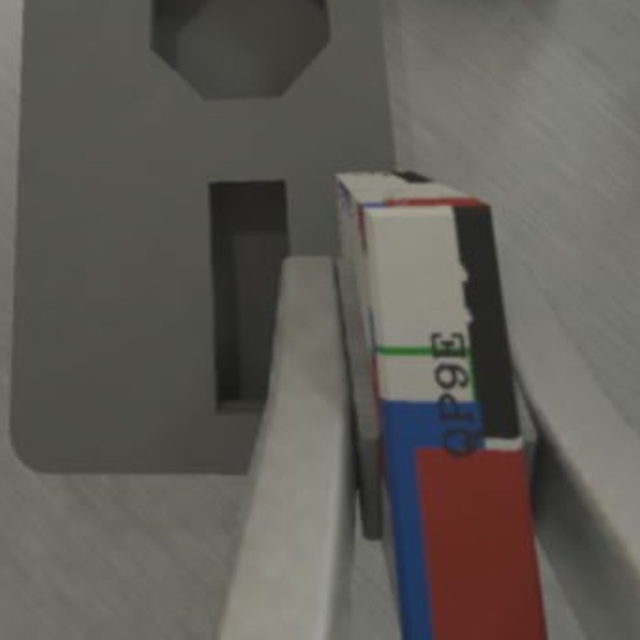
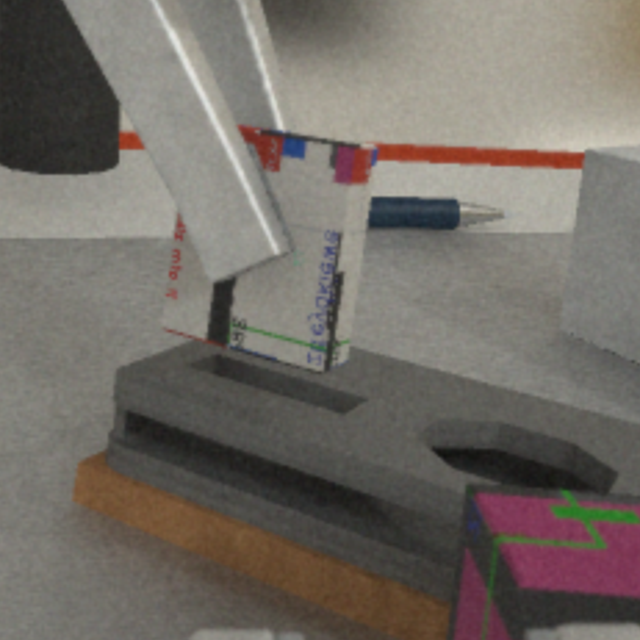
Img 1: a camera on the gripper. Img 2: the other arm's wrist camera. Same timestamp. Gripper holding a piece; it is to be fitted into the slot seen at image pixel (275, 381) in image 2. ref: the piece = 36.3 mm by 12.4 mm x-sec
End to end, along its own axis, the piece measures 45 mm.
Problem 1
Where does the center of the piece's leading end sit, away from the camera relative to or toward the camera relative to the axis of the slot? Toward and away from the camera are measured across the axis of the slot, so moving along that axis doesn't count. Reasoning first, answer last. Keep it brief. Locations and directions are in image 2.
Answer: Image 2: leading end at (251, 347), slot at (275, 381)
Image 1: leading end at (384, 291), slot at (251, 293)
Let g be the gap along the axis, d the offset away from image 2's camera, and s the offset to the right in image 2
s ≈ -6.0 mm
In image 2 it looks 6.0 mm out along the axis: 0.95 g + 0.3 d = 6.0
In image 1 it looks 20.9 mm across the axis (right is positive): -0.85 d - 0.52 s = 20.9
Solving: g = 12.9 mm, d = -20.9 mm
=> Toward
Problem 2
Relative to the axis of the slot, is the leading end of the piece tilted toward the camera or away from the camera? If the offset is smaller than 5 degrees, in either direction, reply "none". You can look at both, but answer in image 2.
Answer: none
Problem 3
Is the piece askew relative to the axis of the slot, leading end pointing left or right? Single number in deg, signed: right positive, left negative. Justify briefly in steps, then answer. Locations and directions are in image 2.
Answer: Leading end at (251, 347)
30 mm back along its center line: (271, 203)
If it were straight, that would be at (269, 204)
The difference has a component of 1.2 px right
At about 5.01 px/mm, that's 1.2 / 5.01 = 0.2 mm
Its rear end leans asin(0.2 / 30) = 0° that way
=> 0
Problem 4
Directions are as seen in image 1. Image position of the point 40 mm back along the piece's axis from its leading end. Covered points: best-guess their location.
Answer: (439, 393)
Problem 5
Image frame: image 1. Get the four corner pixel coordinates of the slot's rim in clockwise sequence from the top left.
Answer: (207, 182), (285, 179), (300, 414), (215, 414)
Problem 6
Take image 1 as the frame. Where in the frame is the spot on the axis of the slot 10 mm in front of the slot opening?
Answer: (250, 308)
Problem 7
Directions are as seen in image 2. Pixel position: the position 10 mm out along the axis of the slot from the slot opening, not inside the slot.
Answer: (281, 339)
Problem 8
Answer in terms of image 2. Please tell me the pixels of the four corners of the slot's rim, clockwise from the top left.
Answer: (185, 365), (215, 353), (369, 398), (344, 414)
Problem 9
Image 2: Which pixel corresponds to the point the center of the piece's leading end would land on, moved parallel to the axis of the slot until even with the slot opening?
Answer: (243, 408)
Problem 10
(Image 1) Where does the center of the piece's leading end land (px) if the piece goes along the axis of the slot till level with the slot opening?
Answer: (371, 273)
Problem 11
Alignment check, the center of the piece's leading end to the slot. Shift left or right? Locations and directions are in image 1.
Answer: Left
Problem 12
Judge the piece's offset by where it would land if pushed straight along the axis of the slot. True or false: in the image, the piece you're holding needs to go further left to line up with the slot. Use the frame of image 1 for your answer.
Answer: True
